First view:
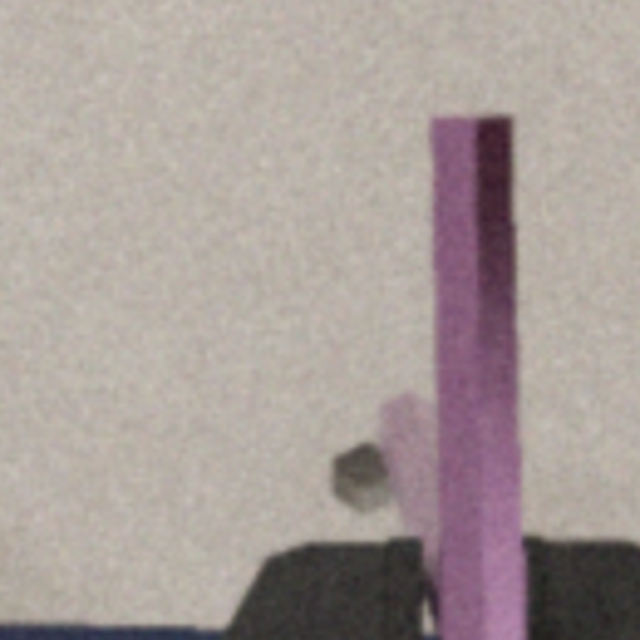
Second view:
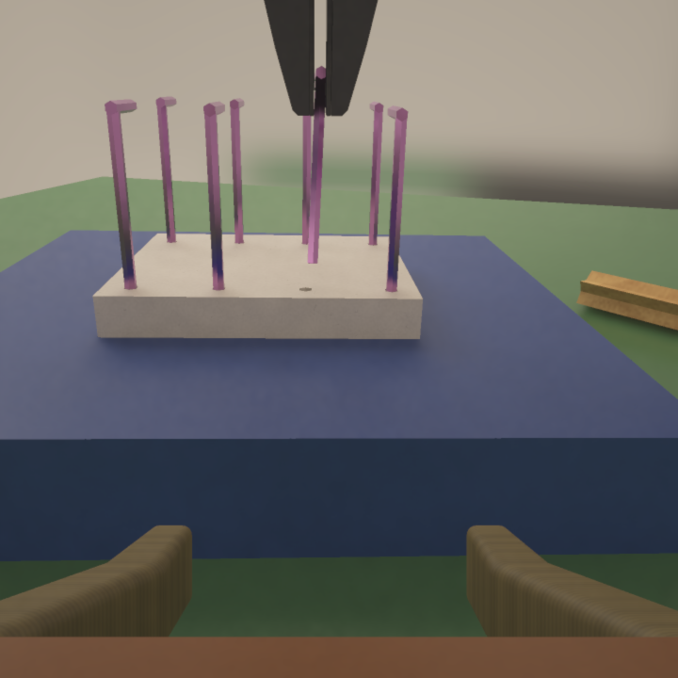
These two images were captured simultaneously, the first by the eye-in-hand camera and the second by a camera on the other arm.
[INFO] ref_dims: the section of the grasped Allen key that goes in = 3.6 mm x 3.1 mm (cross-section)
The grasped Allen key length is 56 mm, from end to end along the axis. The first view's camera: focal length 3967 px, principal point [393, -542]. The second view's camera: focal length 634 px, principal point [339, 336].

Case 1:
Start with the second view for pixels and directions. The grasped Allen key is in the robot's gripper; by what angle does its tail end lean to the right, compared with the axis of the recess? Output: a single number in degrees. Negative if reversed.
2

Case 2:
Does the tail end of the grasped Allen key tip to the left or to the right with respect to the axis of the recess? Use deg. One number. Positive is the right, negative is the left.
2

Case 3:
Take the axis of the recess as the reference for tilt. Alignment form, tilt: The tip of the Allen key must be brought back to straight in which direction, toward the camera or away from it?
The tip must be brought back 10° away from the camera.

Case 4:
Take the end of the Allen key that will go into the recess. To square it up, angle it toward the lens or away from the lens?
Away from the lens

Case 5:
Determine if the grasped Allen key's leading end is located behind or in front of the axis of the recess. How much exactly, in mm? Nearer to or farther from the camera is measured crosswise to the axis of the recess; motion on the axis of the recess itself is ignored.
Behind, 5.2 mm

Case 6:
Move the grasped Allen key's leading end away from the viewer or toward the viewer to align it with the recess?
Toward

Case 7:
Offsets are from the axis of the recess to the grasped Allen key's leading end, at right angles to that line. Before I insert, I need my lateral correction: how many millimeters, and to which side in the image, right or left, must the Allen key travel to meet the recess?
2.0 mm, left

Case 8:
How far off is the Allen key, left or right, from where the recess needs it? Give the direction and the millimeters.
2.0 mm right

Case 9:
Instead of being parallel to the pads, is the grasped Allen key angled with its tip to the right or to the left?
Left
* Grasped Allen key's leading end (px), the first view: [407, 422]
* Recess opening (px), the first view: [366, 478]
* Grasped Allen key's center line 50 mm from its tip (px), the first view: [474, 607]
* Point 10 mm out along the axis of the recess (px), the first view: [366, 544]
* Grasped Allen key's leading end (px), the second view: [312, 263]
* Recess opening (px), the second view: [305, 289]
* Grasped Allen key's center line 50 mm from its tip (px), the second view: [320, 87]
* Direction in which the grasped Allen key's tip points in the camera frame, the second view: [-0.05, 0.98, 0.19]
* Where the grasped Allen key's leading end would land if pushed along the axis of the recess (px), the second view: [312, 284]
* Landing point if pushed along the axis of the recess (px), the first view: [406, 382]
